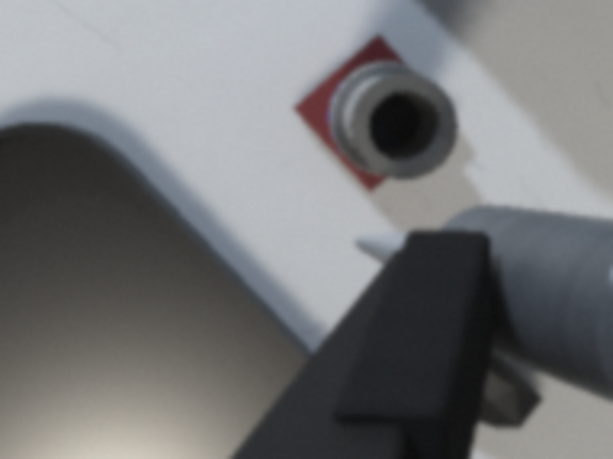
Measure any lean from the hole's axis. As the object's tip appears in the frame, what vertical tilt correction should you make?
Tip tilted up
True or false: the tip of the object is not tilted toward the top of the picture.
True
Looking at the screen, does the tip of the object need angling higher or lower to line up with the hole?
Higher
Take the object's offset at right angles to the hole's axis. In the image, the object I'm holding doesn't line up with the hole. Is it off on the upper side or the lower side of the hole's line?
lower
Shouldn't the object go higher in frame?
Yes
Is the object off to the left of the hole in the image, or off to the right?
It's off to the left.
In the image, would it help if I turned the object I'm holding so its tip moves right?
Yes
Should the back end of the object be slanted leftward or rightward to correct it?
It should be slanted leftward.
